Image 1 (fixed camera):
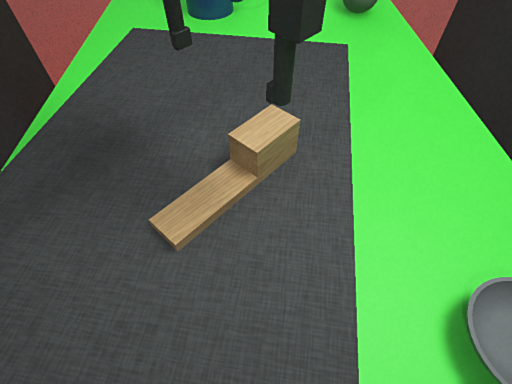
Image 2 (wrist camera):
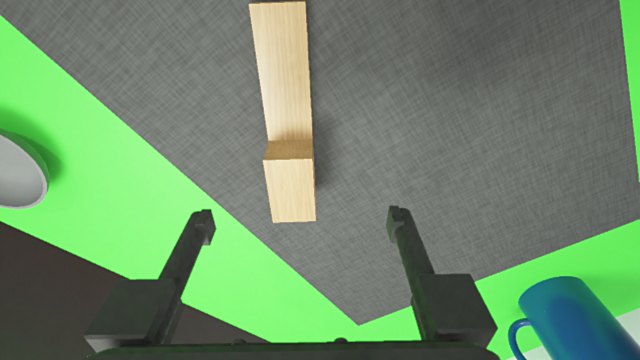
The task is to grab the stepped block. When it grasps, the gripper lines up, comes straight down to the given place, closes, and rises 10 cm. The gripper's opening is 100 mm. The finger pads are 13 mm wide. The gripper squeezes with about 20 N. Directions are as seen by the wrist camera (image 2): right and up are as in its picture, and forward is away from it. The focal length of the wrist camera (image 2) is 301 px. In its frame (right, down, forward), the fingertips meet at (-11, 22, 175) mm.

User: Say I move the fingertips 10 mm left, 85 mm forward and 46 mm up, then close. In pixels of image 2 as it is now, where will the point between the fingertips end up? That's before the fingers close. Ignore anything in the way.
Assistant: (295, 151)

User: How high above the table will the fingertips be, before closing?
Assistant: 18 mm

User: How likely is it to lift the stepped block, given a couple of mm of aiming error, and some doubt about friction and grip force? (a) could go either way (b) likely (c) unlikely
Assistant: b
